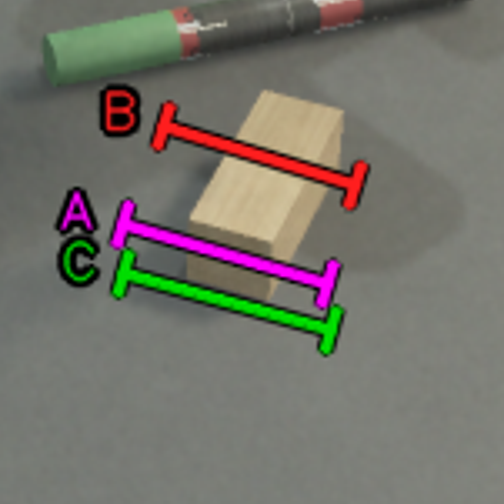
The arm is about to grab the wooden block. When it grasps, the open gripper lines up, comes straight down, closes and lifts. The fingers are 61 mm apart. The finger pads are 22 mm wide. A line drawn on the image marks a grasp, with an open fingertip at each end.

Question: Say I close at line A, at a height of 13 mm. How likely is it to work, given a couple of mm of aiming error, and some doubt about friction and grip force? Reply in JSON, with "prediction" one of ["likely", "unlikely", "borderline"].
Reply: {"prediction": "likely"}
